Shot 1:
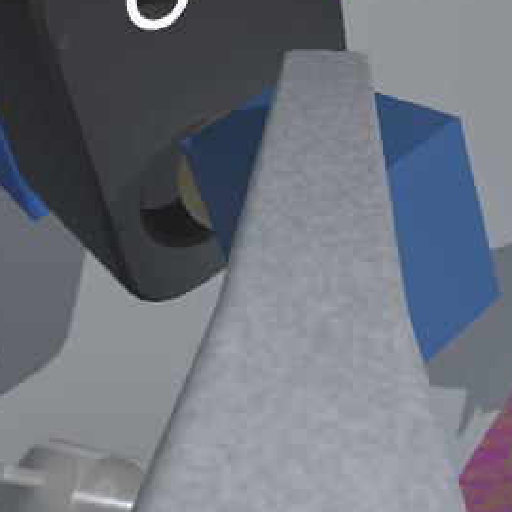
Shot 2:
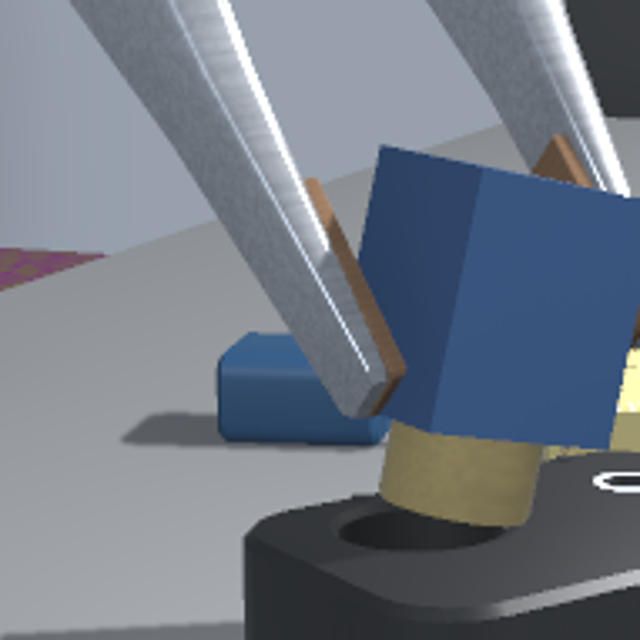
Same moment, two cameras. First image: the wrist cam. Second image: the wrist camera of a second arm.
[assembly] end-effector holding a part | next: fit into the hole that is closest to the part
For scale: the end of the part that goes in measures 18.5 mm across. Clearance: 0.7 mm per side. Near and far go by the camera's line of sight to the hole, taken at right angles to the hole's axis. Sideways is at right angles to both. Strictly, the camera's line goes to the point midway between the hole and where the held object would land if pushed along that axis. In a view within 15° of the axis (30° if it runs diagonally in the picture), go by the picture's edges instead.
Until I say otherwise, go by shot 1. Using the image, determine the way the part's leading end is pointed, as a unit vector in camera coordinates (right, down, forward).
[-0.65, -0.20, 0.73]
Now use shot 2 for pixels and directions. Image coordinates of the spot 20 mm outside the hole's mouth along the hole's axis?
(419, 363)
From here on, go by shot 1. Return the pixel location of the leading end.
(231, 167)
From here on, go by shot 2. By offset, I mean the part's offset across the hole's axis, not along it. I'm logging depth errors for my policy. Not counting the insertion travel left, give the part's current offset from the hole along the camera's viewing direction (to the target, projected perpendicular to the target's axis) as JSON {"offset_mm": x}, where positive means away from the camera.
{"offset_mm": -2}
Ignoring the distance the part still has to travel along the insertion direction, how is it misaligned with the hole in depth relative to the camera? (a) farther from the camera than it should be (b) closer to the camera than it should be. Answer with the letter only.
b
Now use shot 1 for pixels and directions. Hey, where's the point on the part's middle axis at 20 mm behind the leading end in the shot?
(312, 206)
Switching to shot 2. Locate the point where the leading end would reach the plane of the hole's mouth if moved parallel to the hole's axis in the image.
(452, 528)
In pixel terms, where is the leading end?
(452, 508)
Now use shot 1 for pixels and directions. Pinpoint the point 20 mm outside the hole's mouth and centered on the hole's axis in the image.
(286, 251)
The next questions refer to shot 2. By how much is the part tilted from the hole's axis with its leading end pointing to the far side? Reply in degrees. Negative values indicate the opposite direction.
-7
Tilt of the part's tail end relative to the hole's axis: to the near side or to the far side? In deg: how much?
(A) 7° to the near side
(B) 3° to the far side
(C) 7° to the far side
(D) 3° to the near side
C
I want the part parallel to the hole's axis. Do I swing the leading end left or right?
Right
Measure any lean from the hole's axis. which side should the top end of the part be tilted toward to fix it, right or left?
left
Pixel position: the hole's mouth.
(420, 524)
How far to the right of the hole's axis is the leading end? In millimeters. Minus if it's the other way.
4
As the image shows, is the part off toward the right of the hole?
Yes
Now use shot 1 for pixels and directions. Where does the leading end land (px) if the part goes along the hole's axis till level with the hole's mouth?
(221, 160)
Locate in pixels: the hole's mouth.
(204, 183)
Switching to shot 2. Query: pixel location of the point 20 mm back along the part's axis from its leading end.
(485, 346)
